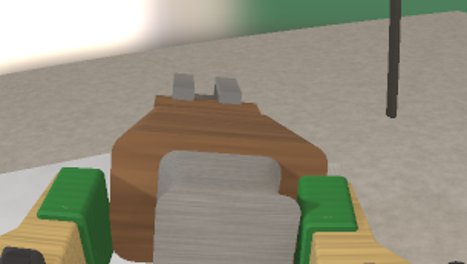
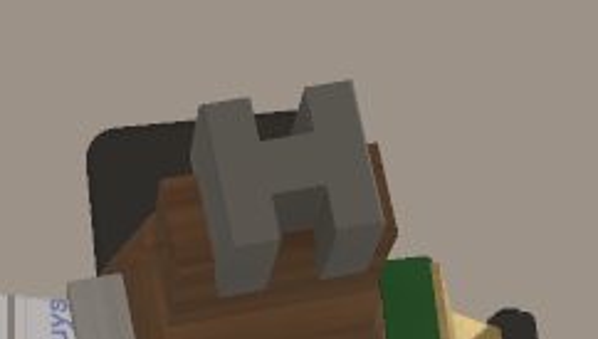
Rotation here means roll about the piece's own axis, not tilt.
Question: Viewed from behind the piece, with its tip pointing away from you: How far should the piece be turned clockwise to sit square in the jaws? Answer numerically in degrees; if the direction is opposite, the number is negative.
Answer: -6

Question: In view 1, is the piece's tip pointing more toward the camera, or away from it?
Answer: away

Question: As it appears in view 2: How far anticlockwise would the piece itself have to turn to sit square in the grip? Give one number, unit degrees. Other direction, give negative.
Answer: -6

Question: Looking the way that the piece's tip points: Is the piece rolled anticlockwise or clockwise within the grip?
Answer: clockwise

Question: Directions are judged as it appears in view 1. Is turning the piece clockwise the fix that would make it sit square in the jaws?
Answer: no

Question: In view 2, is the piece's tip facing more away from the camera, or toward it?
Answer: toward
